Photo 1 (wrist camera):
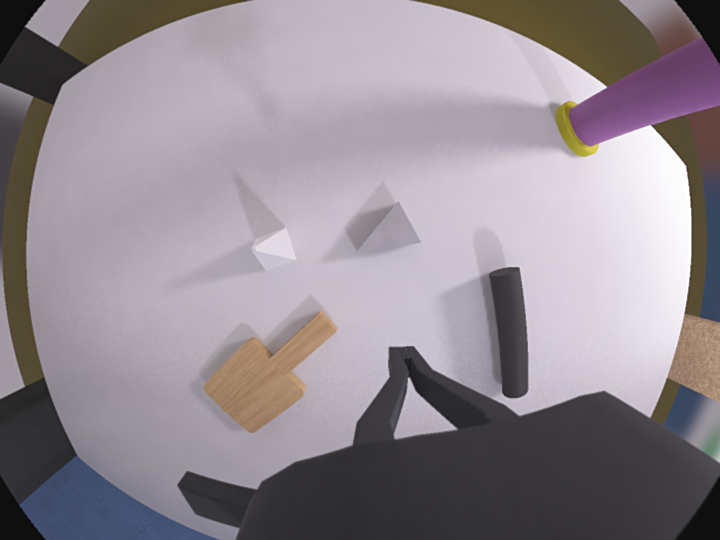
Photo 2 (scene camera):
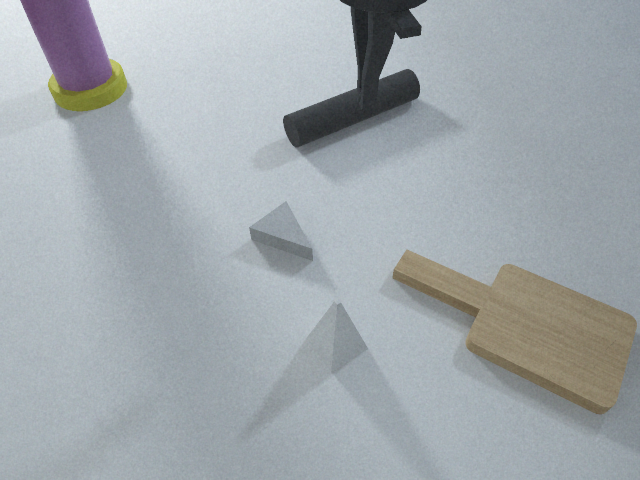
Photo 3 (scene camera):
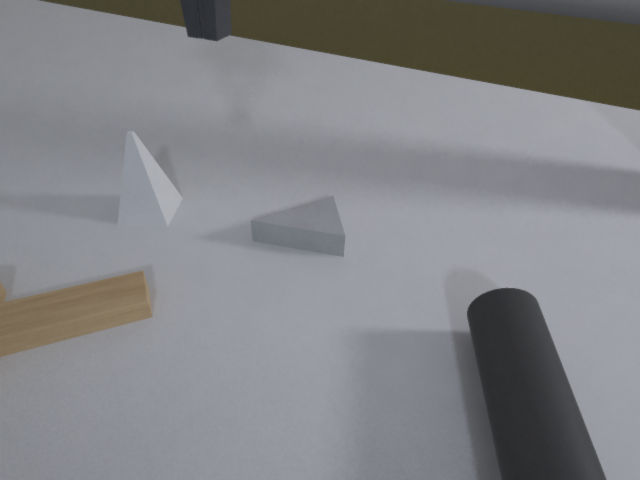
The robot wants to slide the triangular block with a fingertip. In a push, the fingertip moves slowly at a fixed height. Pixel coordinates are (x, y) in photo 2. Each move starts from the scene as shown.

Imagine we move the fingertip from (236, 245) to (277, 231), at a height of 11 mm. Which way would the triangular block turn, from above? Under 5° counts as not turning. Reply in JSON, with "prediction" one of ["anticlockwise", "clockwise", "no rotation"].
{"prediction": "clockwise"}

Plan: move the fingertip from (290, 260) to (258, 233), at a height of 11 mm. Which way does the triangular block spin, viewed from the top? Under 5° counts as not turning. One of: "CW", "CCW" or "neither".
CW

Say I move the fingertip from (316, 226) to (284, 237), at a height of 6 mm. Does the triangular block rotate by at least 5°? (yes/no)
yes

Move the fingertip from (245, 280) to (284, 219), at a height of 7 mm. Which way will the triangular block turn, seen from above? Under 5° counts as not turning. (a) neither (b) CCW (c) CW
c

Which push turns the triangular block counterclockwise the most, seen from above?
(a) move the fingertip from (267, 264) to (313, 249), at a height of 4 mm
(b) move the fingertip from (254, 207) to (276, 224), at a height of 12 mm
(a)

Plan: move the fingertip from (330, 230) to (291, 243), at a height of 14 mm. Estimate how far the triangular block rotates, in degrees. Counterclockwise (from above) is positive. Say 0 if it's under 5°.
-30

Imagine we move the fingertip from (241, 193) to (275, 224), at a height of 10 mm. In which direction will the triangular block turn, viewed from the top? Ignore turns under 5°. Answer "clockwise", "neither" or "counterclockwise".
neither

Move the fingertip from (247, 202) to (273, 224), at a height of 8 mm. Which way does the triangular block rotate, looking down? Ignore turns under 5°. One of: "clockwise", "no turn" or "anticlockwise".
no turn
